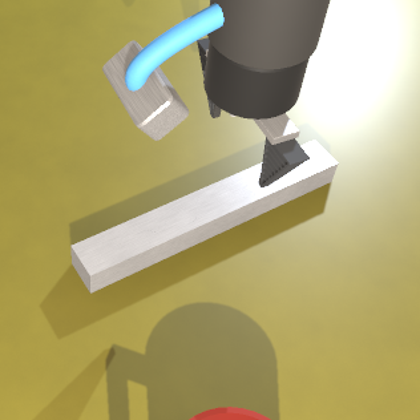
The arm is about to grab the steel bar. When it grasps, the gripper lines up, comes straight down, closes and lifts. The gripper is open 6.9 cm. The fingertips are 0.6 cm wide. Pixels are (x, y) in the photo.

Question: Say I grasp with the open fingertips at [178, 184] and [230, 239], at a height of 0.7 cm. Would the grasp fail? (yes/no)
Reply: no
